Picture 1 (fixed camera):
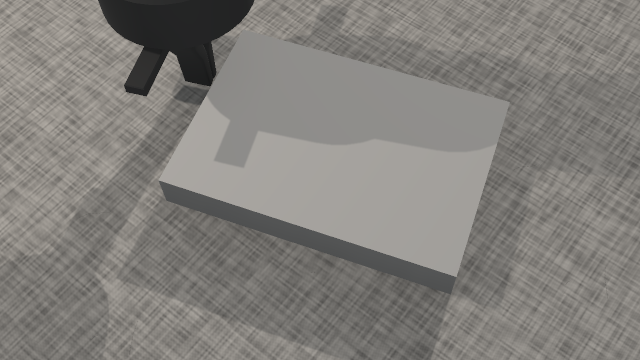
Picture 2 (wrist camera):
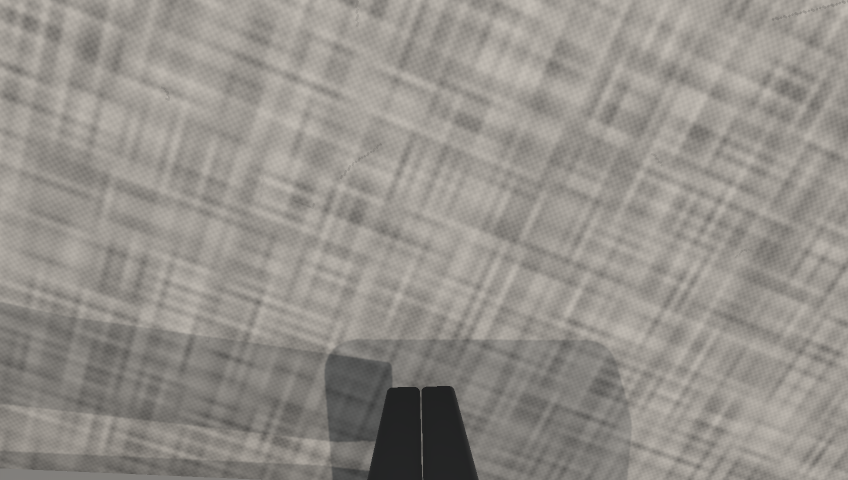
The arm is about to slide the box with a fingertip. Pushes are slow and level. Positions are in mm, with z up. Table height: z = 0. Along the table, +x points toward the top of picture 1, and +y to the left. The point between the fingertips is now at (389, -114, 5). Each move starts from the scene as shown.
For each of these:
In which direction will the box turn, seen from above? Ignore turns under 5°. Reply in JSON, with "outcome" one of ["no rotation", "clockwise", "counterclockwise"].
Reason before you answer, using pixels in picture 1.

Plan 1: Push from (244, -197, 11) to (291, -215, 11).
Center of mass: (338, 151)
Path: (348, 308) to (382, 218)
Looking along the push, its line passes 35 mm right of the center of mass.
Pushing on the right turns it counterclockwise.
Answer: {"outcome": "counterclockwise"}

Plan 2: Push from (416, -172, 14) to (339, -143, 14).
Center of mass: (338, 151)
Path: (300, 29) to (244, 138)
Looking along the push, its line passes 49 mm right of the center of mass.
Pushing on the right turns it counterclockwise.
Answer: {"outcome": "counterclockwise"}

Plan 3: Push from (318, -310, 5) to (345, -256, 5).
Center of mass: (338, 151)
Path: (561, 176) to (453, 136)
Looking along the push, its line passes 39 mm right of the center of mass.
Pushing on the right turns it counterclockwise.
Answer: {"outcome": "counterclockwise"}

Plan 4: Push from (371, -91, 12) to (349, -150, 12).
Center of mass: (338, 151)
Path: (154, 94) to (258, 125)
The line of the push goes through the center of mass.
That leaves almost no lever to turn it.
Answer: {"outcome": "no rotation"}

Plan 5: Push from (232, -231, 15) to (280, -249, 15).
Center of mass: (338, 151)
Path: (423, 330) to (454, 235)
Looking along the push, its line passes 71 mm right of the center of mass.
Pushing on the right turns it counterclockwise.
Answer: {"outcome": "counterclockwise"}
